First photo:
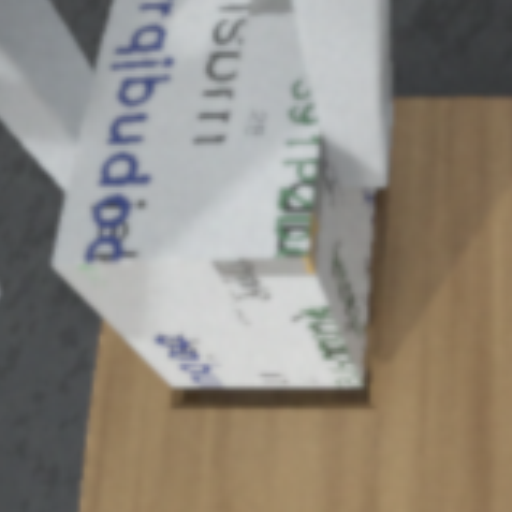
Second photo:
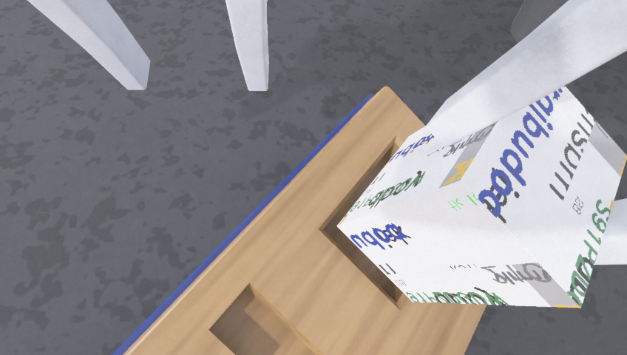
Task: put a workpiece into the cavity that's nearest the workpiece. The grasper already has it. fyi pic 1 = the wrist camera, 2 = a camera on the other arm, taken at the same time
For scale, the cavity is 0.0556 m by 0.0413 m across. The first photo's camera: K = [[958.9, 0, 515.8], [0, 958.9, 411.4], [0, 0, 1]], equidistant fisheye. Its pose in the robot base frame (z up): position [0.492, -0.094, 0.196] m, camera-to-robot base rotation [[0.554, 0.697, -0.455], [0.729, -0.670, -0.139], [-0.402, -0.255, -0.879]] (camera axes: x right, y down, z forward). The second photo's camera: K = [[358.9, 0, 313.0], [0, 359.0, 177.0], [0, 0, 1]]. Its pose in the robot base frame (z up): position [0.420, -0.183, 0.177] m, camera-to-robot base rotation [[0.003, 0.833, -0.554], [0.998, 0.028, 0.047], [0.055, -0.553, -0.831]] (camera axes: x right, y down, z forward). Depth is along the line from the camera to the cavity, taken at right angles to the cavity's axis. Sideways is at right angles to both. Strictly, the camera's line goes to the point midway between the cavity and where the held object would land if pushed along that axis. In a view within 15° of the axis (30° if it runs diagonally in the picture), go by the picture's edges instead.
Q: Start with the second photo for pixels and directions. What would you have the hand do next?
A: It's lined up and straight, so push it straight in.
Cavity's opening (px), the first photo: [282, 278]
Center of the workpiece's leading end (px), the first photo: [276, 263]
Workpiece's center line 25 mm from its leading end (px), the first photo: [249, 207]
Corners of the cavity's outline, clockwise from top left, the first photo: [208, 171], [382, 166], [368, 400], [179, 399]
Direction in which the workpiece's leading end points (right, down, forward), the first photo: [-0.02, 0.28, 0.96]
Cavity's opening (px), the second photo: [398, 215]
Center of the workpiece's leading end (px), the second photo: [410, 212]
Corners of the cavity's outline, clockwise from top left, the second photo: [397, 140], [458, 205], [399, 303], [325, 228]
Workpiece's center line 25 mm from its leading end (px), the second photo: [456, 198]
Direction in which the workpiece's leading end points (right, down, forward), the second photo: [-0.38, 0.28, 0.88]
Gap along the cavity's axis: 8 mm
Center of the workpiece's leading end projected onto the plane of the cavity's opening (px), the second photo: [399, 216]
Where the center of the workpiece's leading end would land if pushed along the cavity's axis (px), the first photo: [283, 278]
